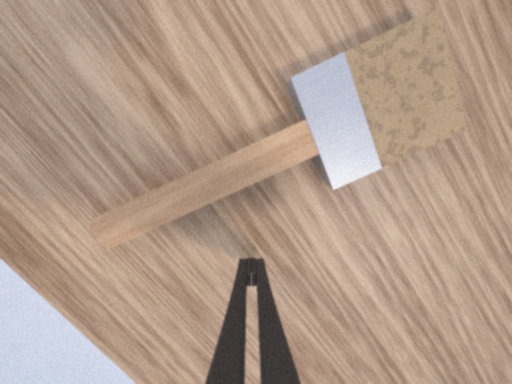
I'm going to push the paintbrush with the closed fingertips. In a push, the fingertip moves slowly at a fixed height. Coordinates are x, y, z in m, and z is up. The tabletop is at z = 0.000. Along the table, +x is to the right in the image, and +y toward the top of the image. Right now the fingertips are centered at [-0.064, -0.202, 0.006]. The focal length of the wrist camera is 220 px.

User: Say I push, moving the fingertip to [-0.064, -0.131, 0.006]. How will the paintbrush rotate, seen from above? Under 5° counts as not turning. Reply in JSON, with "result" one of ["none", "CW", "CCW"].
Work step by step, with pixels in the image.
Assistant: The push goes from [251, 263] to [249, 135].
In the image, it goes mostly up.
The center of mass is at [307, 138].
The push's line passes left of the center of mass.
Pushing up, left of the center of mass, turns it clockwise.
Answer: {"result": "CW"}
